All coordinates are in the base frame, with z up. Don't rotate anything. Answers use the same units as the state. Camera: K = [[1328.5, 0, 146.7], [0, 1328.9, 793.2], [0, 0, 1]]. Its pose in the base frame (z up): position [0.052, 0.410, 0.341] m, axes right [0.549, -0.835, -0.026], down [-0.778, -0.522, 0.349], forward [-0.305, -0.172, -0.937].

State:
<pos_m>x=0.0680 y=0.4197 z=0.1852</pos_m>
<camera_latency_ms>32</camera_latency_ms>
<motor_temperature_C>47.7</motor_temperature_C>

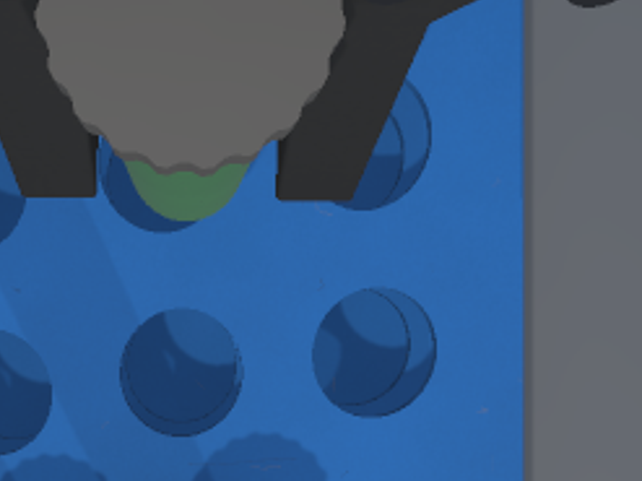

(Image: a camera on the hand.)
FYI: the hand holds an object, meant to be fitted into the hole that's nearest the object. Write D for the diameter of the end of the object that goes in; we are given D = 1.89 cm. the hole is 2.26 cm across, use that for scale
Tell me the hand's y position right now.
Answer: 0.4197
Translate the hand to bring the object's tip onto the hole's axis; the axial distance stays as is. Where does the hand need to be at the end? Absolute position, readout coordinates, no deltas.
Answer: x=0.0665 y=0.4238 z=0.1852
